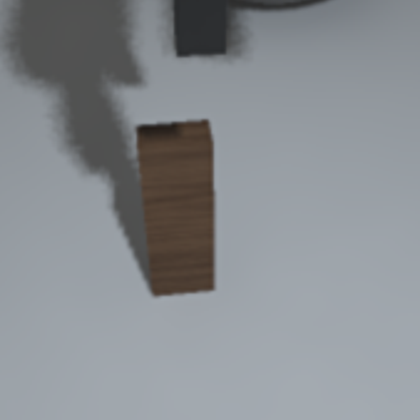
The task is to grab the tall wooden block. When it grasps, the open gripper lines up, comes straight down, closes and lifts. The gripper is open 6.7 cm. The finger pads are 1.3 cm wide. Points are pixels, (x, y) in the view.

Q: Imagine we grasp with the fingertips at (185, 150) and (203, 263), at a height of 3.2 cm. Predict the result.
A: It's held firmly, and lifts cleanly.
